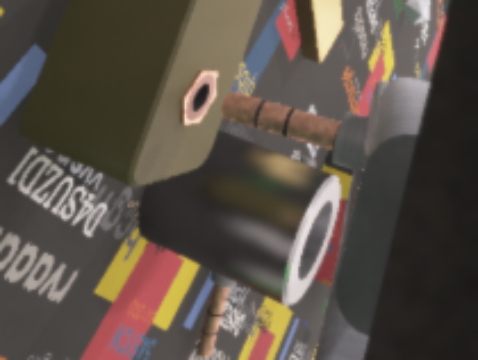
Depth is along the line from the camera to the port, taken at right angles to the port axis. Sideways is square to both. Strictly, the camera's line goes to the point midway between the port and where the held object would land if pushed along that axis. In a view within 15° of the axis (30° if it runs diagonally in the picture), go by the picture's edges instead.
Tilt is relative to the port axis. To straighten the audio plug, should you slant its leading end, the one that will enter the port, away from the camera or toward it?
away

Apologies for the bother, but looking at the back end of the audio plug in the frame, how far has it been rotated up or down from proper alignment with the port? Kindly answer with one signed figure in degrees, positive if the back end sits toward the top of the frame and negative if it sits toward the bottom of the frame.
+4°

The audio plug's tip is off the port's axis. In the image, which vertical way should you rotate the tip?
Up
